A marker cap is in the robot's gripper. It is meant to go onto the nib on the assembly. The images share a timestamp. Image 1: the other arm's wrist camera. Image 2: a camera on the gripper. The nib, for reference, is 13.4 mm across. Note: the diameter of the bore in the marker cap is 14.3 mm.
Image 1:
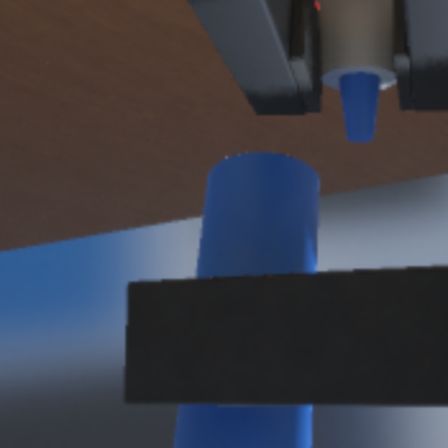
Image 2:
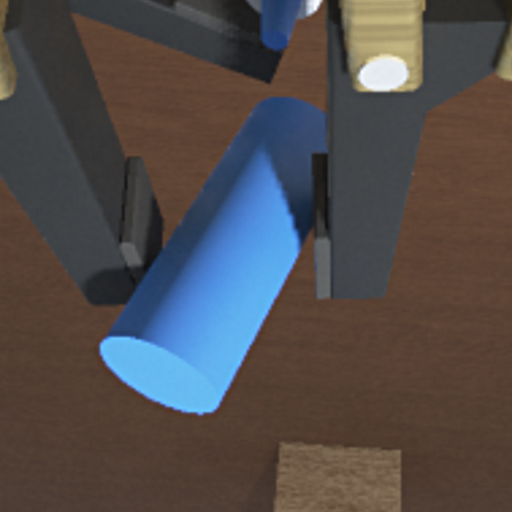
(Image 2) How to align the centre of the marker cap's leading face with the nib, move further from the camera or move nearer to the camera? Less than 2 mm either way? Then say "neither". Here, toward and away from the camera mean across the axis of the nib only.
Nearer

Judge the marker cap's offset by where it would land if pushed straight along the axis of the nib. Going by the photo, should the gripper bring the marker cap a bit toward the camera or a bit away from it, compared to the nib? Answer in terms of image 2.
A bit toward the camera, 17.9 mm.

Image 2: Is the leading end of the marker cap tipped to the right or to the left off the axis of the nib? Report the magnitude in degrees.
18° right

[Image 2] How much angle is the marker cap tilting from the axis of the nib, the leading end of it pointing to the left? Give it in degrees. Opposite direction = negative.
-18

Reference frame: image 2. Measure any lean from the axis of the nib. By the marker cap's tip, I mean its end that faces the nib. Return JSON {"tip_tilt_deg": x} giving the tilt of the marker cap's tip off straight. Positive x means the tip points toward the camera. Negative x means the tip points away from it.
{"tip_tilt_deg": -5}

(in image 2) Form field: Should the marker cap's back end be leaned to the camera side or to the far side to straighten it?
The back end should be leaned 5° to the far side.
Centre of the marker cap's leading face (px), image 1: x=264, y=180
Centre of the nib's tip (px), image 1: x=360, y=138
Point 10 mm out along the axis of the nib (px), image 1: x=361, y=203
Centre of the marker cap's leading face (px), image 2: x=299, y=137
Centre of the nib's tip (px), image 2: x=275, y=40
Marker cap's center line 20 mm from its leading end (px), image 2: x=248, y=224
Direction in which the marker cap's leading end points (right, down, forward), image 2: [0.37, -0.75, 0.55]
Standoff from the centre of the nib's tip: 3.8 mm
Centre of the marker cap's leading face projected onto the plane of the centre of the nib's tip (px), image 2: x=301, y=118
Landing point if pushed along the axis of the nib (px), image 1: x=265, y=157

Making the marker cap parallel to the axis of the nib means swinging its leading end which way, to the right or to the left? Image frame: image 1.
Left

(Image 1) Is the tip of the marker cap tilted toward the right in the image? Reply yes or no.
yes
